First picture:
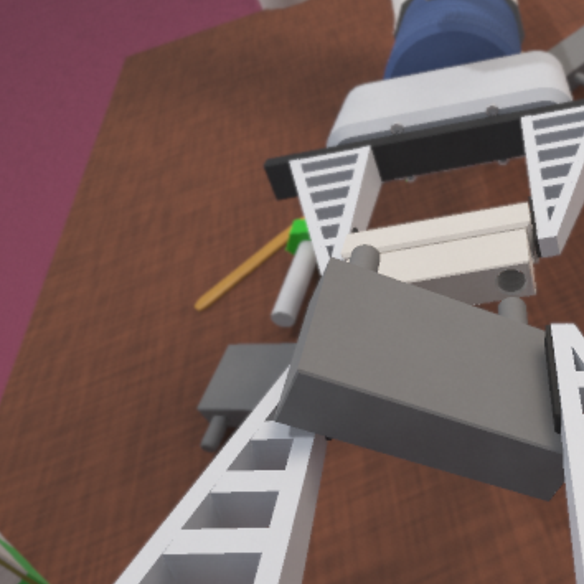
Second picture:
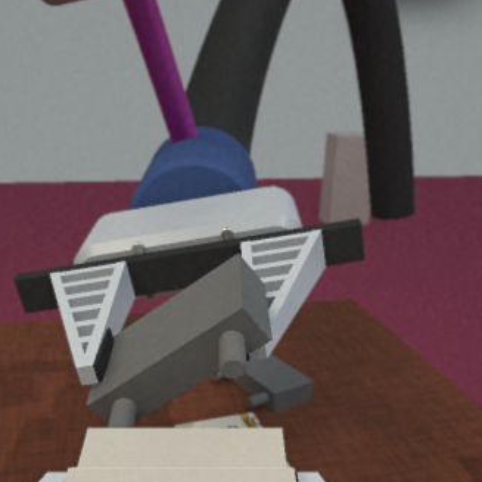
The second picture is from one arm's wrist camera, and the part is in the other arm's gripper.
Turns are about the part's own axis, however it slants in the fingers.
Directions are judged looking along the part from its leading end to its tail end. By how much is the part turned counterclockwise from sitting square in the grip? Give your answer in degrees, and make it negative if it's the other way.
27
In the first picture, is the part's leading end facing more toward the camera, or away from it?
away
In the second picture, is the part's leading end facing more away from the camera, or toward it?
toward
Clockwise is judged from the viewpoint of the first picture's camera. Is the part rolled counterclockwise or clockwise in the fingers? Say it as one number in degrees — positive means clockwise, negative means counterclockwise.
27
